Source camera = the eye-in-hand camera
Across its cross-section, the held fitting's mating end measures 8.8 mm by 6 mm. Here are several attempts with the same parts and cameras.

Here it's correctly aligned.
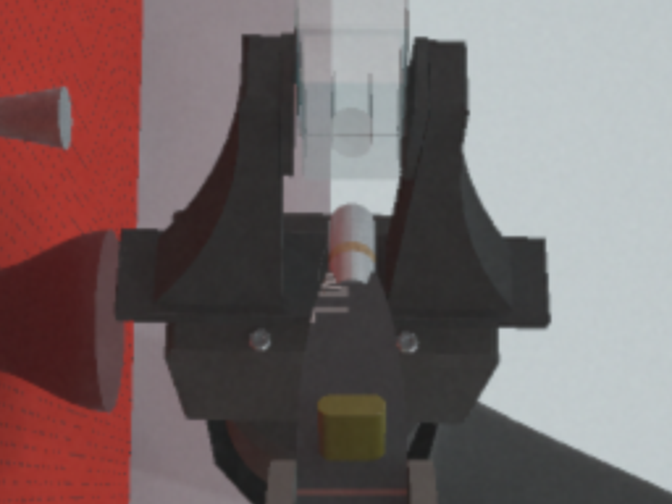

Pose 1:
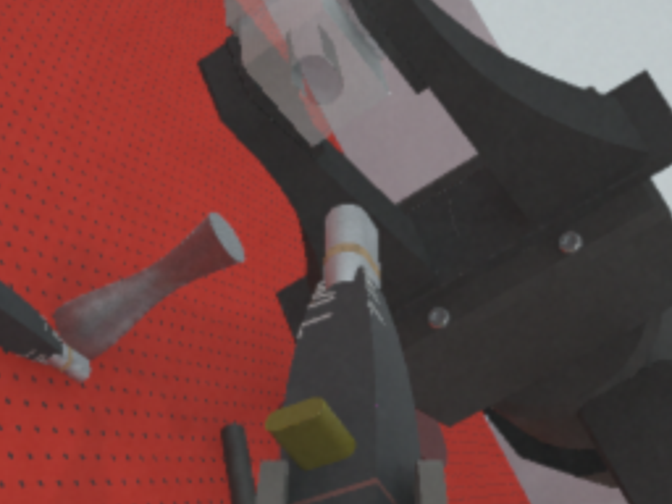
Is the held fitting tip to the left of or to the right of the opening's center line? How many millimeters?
right, 0.6 mm
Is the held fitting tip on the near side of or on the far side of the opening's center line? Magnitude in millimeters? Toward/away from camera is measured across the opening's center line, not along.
far side, 8.1 mm
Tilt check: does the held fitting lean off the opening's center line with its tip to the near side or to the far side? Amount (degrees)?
near side, 4°
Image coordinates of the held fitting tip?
(352, 227)
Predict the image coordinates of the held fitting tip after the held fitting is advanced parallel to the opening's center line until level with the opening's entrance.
(330, 124)
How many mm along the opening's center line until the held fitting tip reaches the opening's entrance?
29.4 mm

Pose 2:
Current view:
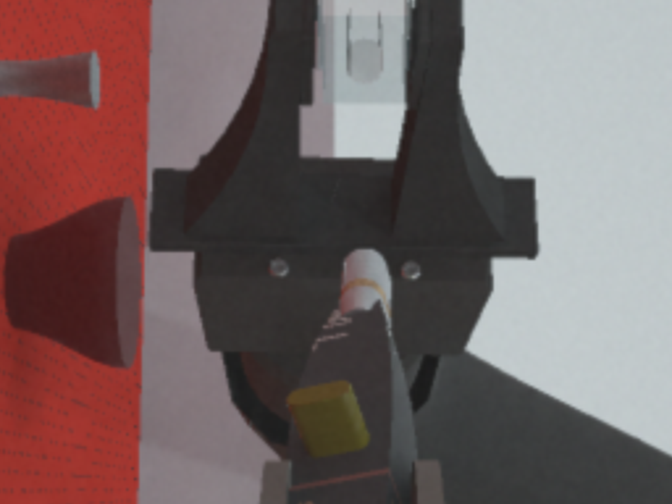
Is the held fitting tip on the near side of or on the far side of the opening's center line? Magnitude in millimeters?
far side, 0.2 mm
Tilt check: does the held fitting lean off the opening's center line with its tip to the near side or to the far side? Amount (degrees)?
far side, 10°
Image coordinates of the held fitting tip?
(367, 273)
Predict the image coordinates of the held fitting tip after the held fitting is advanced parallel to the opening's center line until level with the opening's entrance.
(364, 62)
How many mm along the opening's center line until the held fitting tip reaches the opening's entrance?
57.6 mm

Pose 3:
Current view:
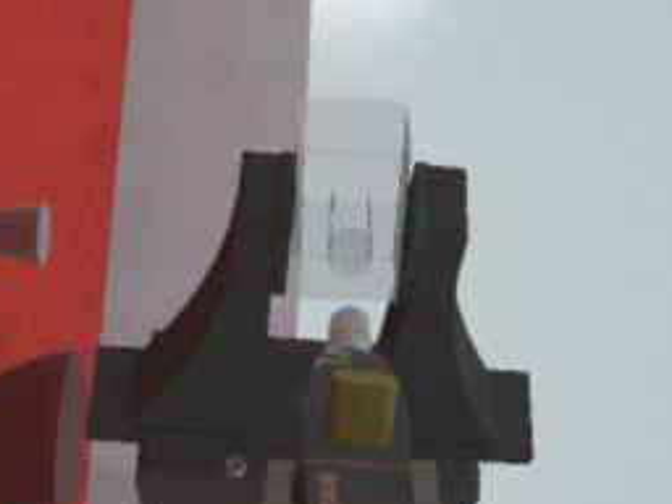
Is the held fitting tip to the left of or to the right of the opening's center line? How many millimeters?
left, 0.3 mm
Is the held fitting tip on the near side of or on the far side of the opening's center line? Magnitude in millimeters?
far side, 7.0 mm
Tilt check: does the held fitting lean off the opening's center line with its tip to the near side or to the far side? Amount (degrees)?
far side, 15°
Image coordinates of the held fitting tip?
(348, 332)
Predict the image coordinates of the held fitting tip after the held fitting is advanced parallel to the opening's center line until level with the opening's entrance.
(348, 290)
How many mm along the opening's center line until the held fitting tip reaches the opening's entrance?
10.8 mm

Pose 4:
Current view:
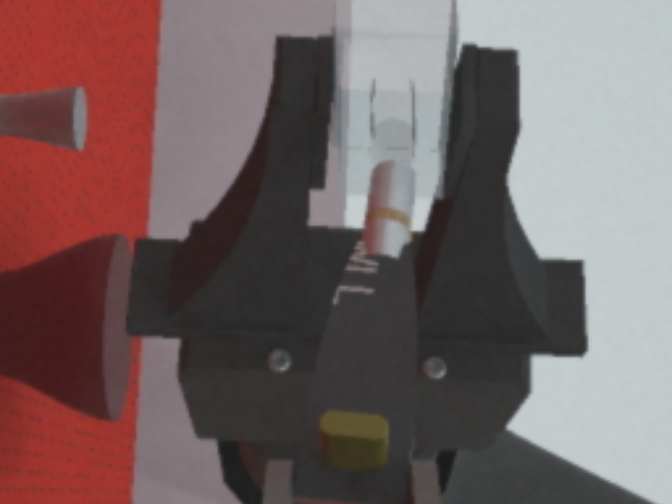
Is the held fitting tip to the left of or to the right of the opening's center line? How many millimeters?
right, 0.1 mm
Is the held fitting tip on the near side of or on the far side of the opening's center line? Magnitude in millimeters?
near side, 1.7 mm
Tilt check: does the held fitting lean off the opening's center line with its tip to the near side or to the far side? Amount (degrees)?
near side, 11°
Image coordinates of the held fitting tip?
(393, 181)
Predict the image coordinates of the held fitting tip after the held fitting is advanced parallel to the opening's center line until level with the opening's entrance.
(393, 135)
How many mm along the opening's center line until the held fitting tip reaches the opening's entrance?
10.8 mm
